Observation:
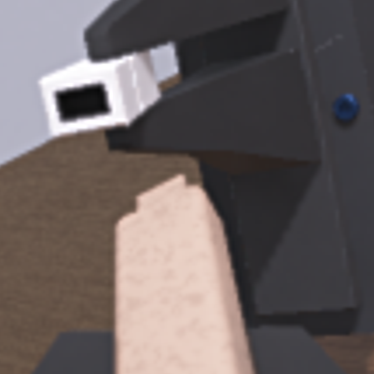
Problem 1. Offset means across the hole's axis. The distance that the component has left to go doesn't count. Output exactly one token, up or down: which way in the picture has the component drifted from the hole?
down
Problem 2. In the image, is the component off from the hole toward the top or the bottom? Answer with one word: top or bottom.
bottom
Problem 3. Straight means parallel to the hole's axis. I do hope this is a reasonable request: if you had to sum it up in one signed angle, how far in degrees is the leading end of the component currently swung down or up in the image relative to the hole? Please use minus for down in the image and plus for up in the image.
+11°
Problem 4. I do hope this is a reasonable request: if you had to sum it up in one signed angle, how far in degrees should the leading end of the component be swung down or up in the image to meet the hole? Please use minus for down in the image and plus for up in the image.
-11°
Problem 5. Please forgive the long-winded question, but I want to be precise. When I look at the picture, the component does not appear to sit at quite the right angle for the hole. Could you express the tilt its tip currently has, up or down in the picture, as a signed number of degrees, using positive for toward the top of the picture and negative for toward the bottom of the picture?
+11°
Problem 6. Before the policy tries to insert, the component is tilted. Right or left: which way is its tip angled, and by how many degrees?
Left, 12 degrees
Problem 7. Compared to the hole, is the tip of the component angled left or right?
Left.
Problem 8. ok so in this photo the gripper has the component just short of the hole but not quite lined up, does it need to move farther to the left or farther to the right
farther to the left
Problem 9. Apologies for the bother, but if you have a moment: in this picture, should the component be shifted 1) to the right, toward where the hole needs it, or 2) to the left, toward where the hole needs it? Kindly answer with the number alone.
2
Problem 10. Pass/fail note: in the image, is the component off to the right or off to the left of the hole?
Off to the right
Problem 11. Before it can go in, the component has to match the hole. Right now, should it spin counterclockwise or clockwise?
clockwise
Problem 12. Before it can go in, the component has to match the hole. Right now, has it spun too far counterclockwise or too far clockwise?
counterclockwise
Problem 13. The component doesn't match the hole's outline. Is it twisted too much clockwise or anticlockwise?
anticlockwise
